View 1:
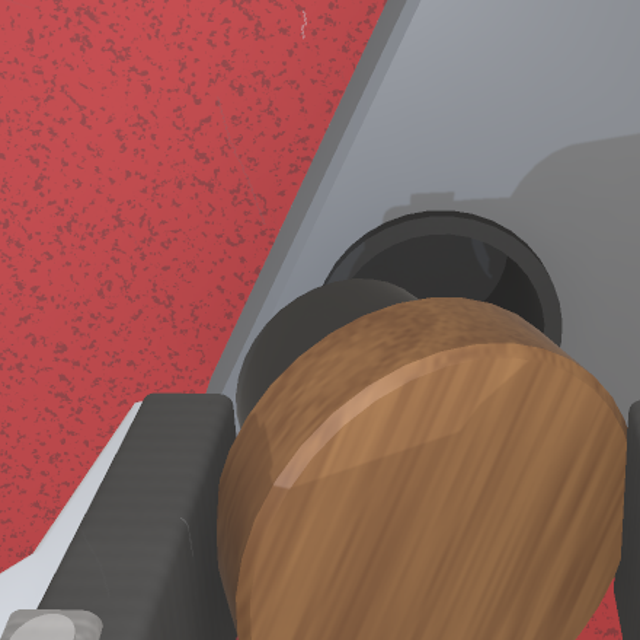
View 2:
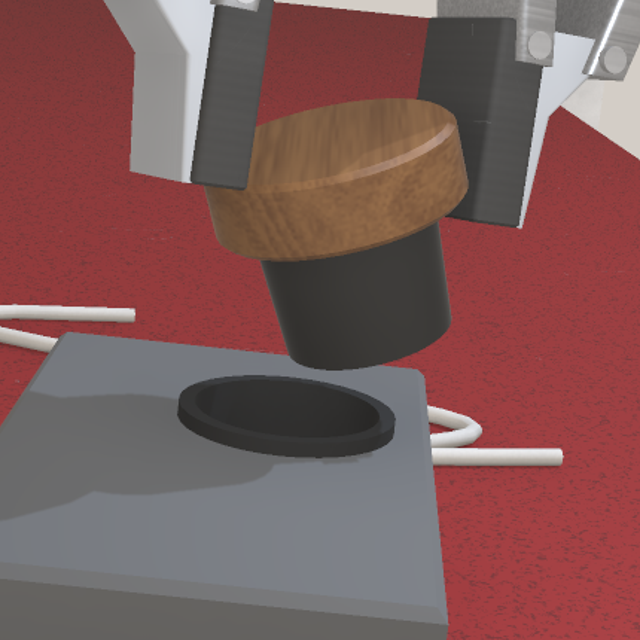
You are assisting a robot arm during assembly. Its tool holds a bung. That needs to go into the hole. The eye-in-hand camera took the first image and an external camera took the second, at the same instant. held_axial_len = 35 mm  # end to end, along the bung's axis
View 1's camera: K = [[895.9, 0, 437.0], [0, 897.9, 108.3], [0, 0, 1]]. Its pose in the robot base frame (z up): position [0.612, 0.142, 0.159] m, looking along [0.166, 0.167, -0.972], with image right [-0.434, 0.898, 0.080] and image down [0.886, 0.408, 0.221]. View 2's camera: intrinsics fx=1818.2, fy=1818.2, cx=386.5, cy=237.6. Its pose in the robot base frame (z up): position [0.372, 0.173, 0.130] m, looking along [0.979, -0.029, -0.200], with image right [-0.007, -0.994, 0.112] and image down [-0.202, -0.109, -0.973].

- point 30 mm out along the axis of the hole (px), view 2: (306, 231)

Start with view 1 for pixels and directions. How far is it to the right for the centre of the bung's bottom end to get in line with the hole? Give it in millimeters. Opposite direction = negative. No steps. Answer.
13.3

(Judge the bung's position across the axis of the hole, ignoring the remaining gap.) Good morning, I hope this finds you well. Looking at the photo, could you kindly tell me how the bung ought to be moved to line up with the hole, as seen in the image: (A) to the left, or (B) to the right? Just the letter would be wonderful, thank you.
B

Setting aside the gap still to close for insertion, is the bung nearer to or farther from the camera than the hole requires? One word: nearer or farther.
nearer

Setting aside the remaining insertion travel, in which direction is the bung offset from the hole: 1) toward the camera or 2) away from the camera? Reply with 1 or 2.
1
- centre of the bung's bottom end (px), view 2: (369, 332)
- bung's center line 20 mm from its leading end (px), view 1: (402, 468)
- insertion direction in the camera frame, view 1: [-0.08, -0.22, 0.97]
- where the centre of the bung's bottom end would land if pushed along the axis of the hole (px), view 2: (360, 405)
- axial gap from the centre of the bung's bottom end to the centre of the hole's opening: 12.8 mm

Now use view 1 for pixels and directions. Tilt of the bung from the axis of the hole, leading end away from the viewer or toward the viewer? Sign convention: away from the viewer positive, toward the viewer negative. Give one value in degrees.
-1

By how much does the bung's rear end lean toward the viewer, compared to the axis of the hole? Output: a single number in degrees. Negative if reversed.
-1
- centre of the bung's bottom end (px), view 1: (344, 381)
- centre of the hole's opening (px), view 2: (287, 407)
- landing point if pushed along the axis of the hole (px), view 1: (346, 335)
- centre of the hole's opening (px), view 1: (439, 335)
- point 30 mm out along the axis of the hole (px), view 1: (461, 460)
